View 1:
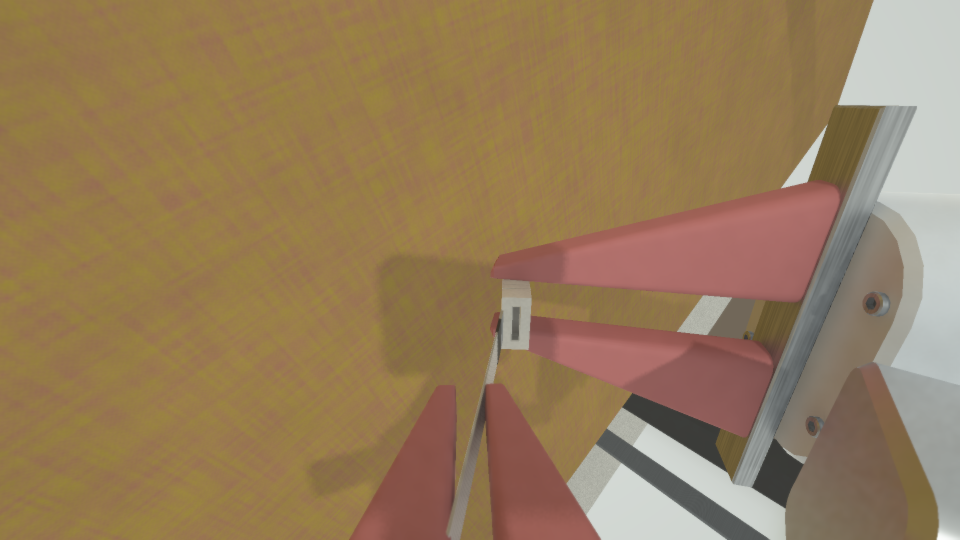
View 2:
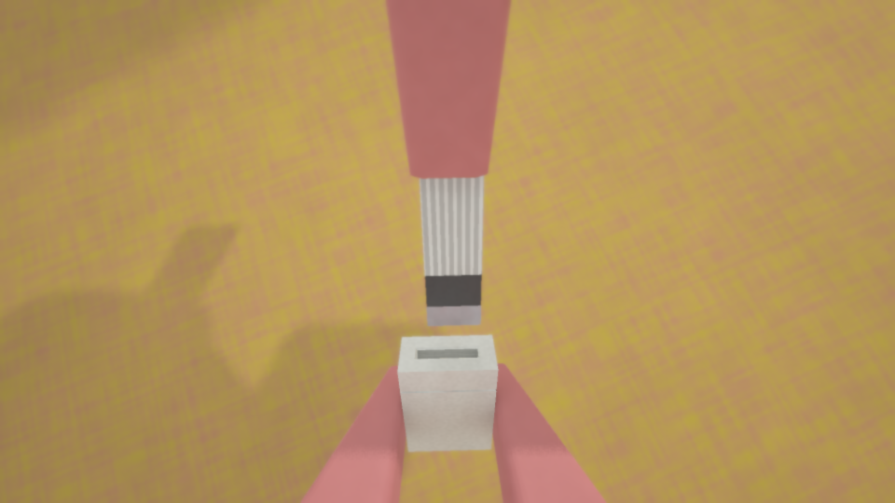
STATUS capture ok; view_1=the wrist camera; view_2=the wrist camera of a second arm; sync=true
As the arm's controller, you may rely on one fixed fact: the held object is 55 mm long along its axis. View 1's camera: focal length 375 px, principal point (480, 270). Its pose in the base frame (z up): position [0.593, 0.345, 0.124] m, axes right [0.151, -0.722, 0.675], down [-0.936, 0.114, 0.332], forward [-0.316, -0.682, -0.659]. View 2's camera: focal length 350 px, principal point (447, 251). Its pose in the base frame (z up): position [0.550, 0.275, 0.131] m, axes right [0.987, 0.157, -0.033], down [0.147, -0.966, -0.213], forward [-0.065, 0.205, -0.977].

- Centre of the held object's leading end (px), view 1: (501, 325)
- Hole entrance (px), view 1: (515, 324)
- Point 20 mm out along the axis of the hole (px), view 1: (518, 373)
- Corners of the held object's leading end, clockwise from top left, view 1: (500, 310), (503, 310), (502, 340), (500, 340)
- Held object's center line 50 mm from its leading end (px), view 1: (458, 515)
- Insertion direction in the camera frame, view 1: [0.06, -0.41, 0.91]
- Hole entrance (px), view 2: (447, 352)
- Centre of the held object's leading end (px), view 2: (454, 324)
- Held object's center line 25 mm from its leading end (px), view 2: (451, 184)
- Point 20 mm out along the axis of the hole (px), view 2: (445, 254)
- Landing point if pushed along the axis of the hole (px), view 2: (454, 336)
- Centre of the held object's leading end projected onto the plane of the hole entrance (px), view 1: (501, 319)
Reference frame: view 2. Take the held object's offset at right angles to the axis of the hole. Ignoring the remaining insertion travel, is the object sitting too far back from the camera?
Yes.
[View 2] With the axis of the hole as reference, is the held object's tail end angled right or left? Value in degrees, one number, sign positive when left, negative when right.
0
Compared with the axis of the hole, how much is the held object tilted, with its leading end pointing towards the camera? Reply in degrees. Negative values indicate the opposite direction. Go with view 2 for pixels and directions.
7
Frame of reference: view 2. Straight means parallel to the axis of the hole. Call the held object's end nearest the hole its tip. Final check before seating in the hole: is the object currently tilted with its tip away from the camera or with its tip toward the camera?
It is tilted with its tip 7° toward the camera.
